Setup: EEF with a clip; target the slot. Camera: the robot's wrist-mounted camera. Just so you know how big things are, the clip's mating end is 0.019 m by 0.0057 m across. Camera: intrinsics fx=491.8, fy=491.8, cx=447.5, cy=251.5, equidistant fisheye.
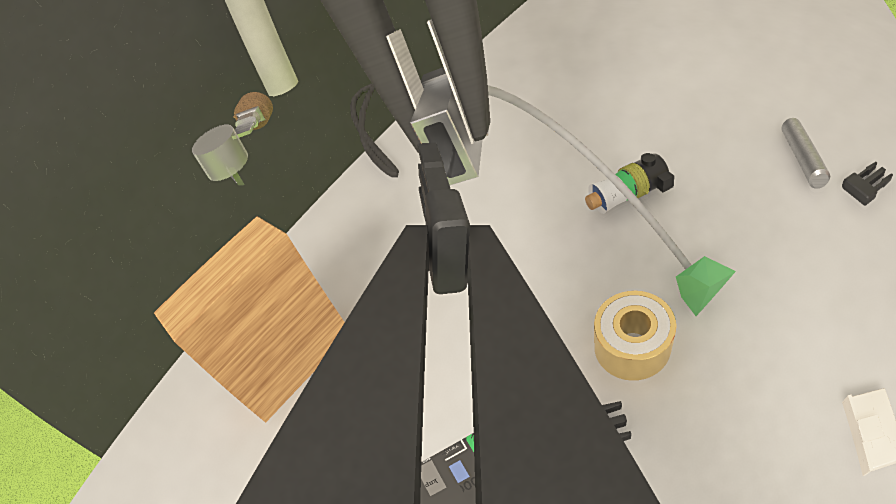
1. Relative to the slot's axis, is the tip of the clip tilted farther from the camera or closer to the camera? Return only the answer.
Farther

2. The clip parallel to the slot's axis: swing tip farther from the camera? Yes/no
No

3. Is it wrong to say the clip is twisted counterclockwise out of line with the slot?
Yes

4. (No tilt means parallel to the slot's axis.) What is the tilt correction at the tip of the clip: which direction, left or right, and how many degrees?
Right, 15°

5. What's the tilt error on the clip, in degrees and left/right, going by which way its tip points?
15° left

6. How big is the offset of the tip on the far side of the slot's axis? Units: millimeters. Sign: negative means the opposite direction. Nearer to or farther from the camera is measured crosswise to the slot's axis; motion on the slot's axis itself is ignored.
+3.0

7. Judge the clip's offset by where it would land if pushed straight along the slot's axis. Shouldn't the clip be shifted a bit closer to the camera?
Yes

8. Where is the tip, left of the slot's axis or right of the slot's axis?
Left

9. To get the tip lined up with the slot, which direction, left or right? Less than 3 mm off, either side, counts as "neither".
Right

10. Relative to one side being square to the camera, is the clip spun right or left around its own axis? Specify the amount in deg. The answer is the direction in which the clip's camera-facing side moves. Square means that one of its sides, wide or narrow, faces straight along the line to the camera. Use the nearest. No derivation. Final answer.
12 deg right

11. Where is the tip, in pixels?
(427, 167)

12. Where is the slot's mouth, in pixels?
(445, 150)

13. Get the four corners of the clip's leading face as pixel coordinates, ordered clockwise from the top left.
(417, 143), (436, 142), (436, 190), (418, 191)

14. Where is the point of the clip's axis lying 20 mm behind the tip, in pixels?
(436, 204)

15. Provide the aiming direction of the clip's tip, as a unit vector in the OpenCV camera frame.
[-0.16, -0.64, 0.75]

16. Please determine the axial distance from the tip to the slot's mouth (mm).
7.3

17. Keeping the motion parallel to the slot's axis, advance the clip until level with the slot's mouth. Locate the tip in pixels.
(430, 155)
